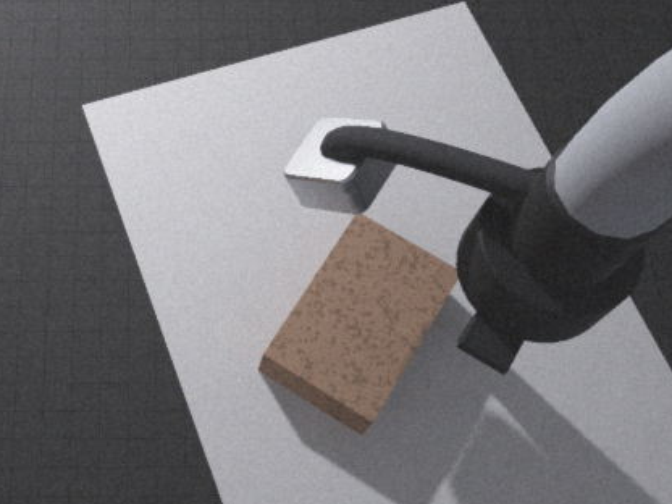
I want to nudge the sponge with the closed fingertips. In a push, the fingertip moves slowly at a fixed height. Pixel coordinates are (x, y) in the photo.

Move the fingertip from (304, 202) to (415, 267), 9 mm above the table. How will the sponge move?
It slides, and turns clockwise by about 35° (seen from above).
